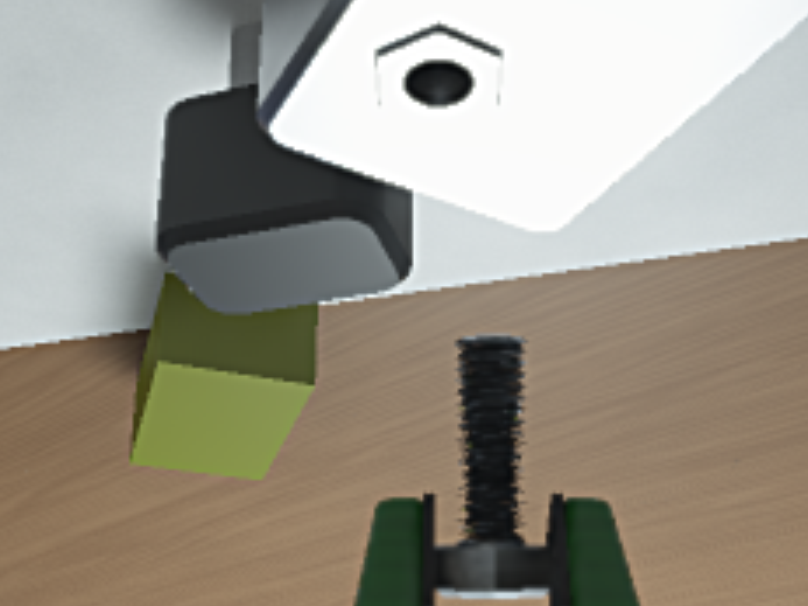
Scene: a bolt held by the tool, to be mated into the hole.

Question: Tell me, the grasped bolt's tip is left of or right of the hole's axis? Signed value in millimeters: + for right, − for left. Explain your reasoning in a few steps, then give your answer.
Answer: Tip at [490, 339], hole at [438, 83]
Gap along the axis ≈ 34.7 mm
Pushed straight in, it lands at [486, 80]
Its miss has a component of 47.4 px right
Scale that way ≈ 8.34 px/mm
Offset = 47.4 / 8.34 = 5.7 mm
Final answer: 5.7

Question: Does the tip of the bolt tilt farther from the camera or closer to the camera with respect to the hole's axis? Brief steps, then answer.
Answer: If it were straight, the bolt would be seen about 61° from end-on
It's seen about 83° from end-on
Its back end leans 83 - 61 = 22° farther from the camera, so its tip points closer to the camera
Final answer: Closer

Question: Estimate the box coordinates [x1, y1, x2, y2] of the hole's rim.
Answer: [401, 57, 475, 108]

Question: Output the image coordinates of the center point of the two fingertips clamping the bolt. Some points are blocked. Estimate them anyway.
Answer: [491, 517]

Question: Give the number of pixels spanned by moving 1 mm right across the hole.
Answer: 8.3

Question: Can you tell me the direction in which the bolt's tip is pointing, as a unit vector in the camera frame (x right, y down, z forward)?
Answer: [-0.01, -1.00, -0.05]

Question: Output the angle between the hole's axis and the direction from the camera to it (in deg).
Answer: 50
